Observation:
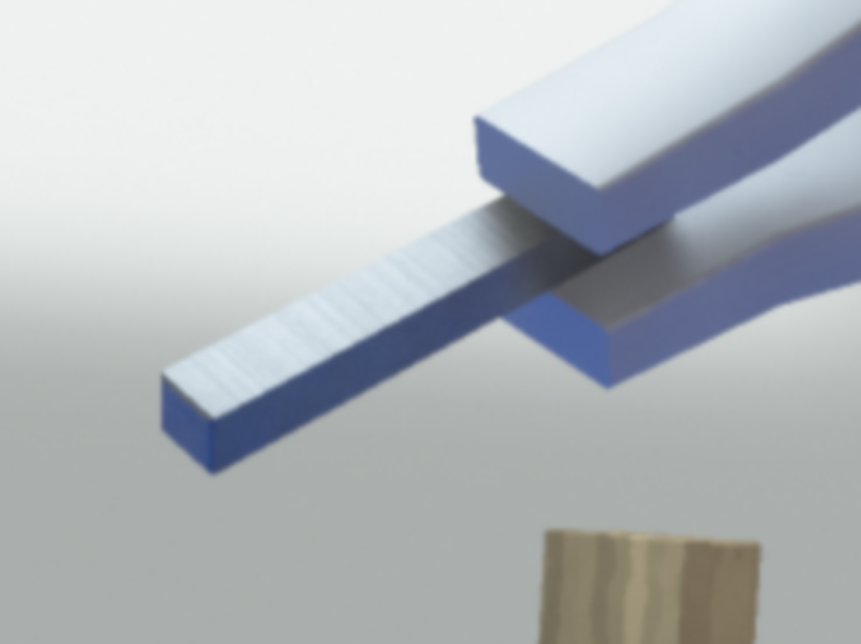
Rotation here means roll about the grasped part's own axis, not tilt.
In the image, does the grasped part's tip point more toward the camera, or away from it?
Toward

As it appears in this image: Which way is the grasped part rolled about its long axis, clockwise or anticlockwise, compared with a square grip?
Clockwise
